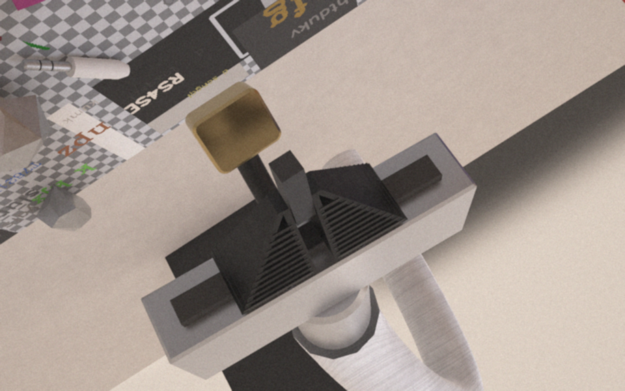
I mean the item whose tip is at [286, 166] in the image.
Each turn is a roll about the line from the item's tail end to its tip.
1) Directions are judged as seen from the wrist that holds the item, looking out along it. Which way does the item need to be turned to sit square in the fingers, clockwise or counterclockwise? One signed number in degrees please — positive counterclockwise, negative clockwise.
4.0
